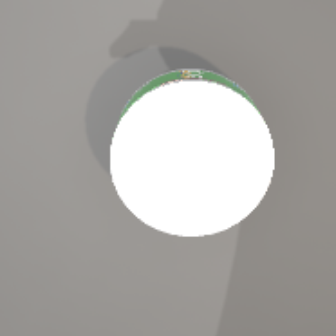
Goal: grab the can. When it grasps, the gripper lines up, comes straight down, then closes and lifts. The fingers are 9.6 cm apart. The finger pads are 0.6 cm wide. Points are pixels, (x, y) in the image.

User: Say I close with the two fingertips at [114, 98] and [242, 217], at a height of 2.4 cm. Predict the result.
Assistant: It's held firmly, and lifts cleanly.
